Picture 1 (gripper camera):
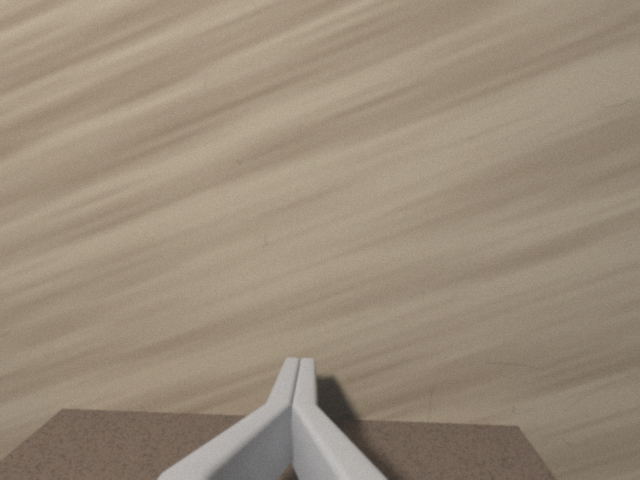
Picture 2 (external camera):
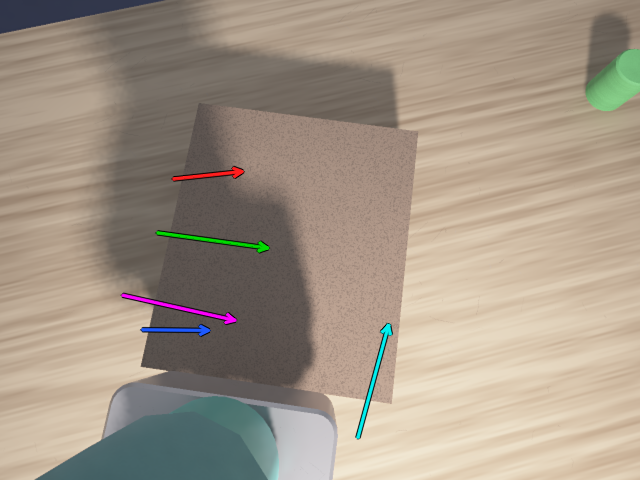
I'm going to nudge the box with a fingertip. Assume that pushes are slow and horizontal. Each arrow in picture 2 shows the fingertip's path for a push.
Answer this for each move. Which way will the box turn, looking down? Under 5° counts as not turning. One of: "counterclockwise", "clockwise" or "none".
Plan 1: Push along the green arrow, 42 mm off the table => none
